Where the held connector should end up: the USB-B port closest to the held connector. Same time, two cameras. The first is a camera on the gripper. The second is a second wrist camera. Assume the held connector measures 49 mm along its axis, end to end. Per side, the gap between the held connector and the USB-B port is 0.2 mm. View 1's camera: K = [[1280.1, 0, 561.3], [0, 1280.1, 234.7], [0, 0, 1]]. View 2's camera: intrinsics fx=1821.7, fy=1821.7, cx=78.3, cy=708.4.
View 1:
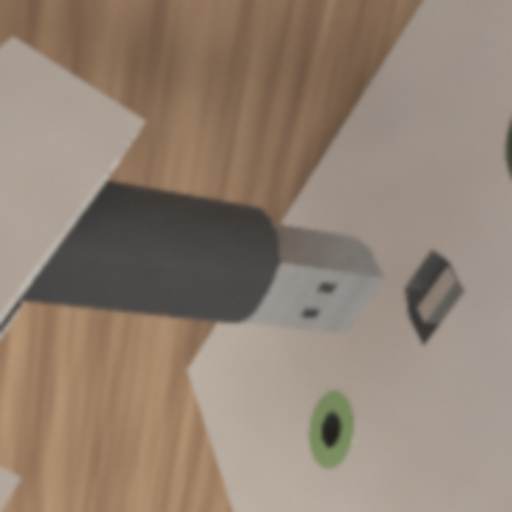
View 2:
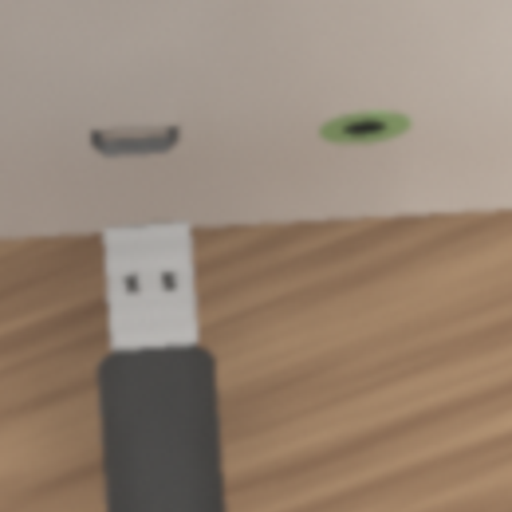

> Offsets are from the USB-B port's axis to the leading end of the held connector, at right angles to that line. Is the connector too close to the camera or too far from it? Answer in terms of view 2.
Too far

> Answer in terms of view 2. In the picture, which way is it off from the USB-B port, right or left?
right
